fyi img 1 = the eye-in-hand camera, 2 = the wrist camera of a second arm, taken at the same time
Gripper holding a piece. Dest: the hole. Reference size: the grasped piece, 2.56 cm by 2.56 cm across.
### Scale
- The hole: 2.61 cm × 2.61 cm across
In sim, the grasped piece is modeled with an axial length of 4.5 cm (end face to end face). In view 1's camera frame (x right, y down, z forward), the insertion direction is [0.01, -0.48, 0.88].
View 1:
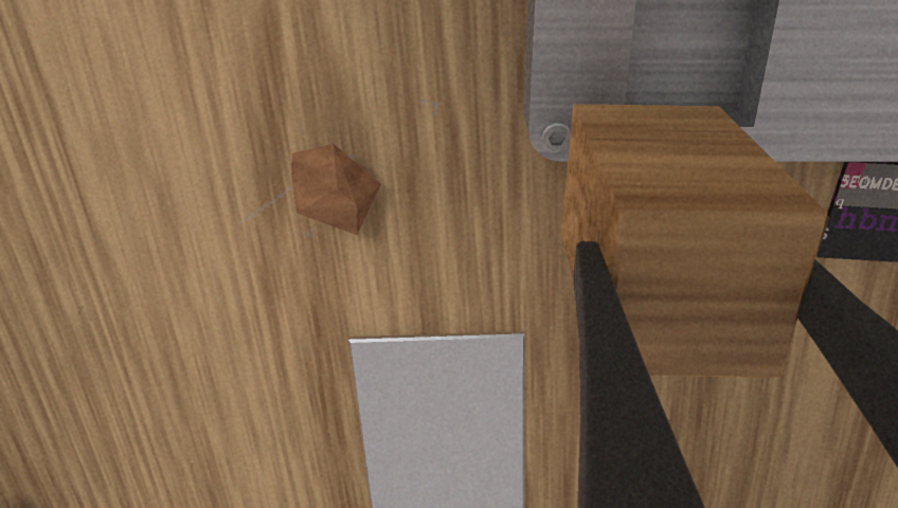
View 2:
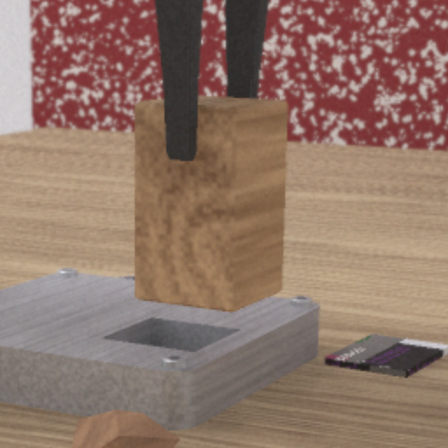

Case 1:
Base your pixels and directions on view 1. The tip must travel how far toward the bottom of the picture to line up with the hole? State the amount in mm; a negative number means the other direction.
-16.9

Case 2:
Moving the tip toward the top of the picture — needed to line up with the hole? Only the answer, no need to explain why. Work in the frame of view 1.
yes

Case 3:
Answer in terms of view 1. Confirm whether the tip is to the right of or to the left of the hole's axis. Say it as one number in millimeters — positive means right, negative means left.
-12.8

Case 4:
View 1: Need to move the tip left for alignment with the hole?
no

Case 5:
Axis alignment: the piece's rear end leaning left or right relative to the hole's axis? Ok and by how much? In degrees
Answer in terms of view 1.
0 degrees

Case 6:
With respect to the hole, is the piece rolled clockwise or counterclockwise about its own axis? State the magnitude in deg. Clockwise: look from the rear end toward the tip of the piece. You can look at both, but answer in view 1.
clockwise, 1 degree

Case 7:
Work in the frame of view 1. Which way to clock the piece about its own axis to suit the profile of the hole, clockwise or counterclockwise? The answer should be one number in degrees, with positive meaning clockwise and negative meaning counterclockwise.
-1
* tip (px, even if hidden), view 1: (635, 171)
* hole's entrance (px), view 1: (698, 61)
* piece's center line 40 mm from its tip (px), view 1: (696, 281)
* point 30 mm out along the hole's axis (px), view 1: (753, 109)
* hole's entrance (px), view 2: (172, 333)
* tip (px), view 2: (209, 296)
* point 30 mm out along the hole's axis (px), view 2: (173, 214)
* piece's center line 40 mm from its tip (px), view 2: (212, 123)
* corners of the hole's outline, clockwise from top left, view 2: (100, 338), (151, 317), (241, 329), (194, 352)
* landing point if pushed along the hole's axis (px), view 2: (208, 353)
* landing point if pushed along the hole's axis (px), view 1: (620, 145)
